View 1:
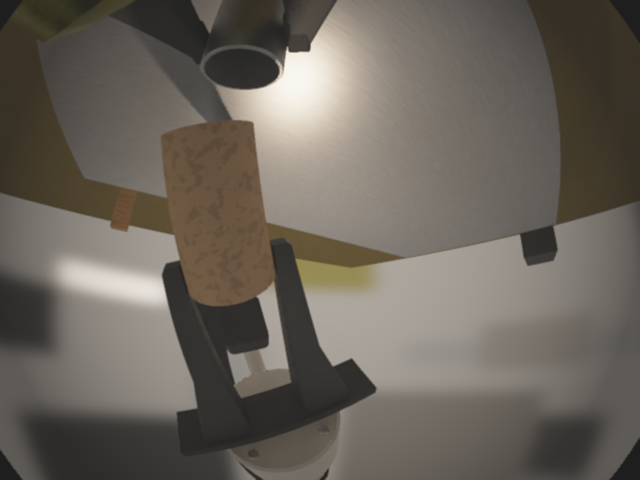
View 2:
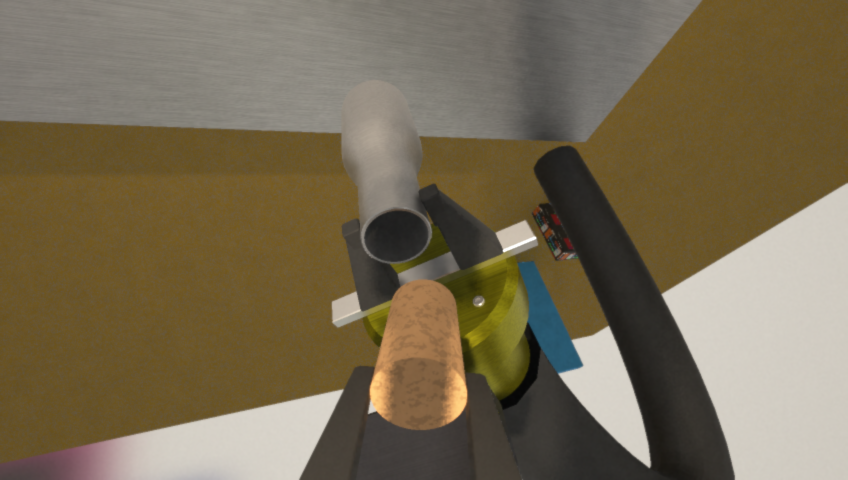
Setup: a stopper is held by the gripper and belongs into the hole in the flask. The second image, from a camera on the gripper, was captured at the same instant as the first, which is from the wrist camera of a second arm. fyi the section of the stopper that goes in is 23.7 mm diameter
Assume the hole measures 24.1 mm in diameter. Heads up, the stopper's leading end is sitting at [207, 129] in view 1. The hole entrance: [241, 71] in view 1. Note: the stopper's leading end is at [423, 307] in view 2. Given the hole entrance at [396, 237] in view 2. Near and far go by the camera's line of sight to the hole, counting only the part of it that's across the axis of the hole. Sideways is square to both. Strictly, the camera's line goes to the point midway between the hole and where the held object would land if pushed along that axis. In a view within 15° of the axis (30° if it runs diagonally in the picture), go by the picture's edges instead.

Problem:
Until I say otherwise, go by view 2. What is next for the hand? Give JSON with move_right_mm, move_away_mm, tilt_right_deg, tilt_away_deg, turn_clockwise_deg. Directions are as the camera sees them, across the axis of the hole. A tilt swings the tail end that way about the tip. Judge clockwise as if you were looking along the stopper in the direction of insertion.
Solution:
{"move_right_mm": -4.8, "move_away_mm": -12.6, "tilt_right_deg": 9, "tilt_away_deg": 15, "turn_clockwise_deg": 0}
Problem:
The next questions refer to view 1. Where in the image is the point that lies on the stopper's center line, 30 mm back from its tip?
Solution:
[223, 247]
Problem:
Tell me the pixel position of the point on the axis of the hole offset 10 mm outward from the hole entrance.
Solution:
[237, 97]
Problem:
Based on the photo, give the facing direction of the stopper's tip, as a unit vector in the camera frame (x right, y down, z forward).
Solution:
[-0.05, -0.92, -0.38]
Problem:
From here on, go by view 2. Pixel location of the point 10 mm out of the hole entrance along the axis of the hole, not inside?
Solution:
[399, 254]
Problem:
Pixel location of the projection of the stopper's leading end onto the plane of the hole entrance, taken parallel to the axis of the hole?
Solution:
[413, 259]
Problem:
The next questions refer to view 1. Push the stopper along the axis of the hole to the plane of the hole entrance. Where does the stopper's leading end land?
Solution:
[223, 47]
